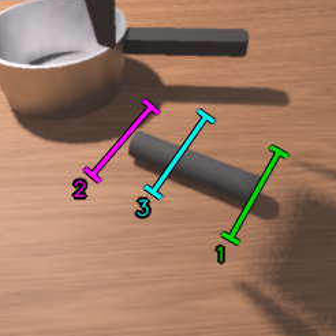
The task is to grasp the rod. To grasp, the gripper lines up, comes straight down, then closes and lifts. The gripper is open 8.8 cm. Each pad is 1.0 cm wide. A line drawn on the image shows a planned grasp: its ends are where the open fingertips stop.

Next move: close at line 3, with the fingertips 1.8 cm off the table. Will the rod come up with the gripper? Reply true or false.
false
